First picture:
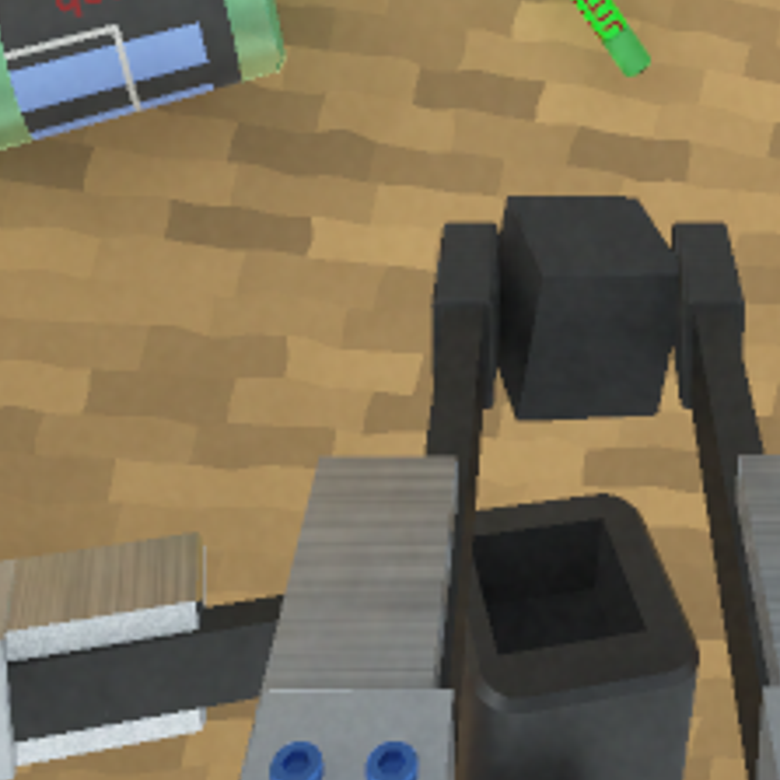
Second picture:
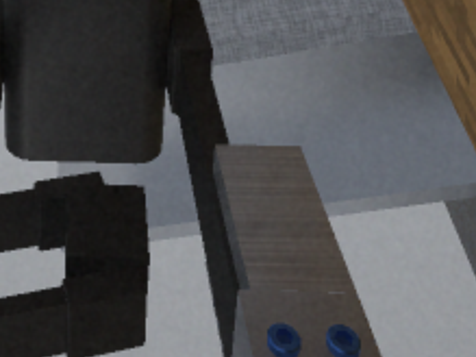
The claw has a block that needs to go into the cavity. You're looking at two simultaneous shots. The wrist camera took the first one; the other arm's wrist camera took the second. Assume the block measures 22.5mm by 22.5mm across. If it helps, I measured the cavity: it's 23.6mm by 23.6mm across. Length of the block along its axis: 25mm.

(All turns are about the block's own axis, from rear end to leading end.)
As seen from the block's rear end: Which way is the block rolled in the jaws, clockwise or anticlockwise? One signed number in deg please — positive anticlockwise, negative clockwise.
16
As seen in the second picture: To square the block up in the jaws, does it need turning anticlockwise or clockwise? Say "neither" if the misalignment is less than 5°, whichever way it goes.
Anticlockwise
